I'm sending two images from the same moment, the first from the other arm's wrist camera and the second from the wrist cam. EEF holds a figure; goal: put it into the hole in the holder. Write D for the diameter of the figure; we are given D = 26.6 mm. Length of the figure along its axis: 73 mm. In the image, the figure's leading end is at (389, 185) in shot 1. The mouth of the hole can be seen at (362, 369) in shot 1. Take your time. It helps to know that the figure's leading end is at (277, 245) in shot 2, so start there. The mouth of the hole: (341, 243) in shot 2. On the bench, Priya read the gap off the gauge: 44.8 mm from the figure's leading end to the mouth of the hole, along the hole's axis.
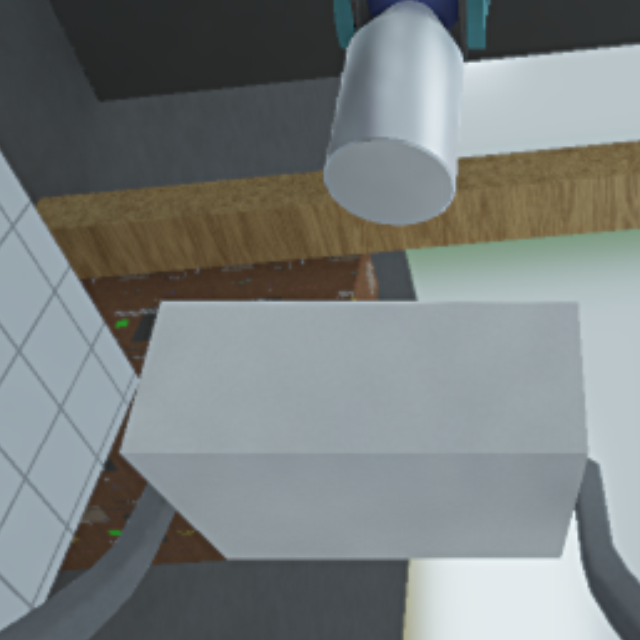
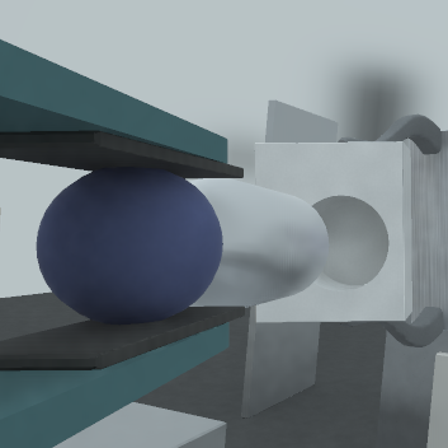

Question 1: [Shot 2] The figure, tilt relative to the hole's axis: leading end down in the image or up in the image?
Down
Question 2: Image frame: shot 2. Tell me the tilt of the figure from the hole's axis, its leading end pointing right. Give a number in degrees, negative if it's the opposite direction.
0
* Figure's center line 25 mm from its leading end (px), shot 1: (401, 98)
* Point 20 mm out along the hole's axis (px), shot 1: (372, 270)
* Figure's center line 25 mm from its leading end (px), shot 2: (237, 245)
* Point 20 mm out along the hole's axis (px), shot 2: (325, 245)
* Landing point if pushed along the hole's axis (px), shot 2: (324, 241)
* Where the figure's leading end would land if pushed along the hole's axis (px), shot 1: (370, 385)
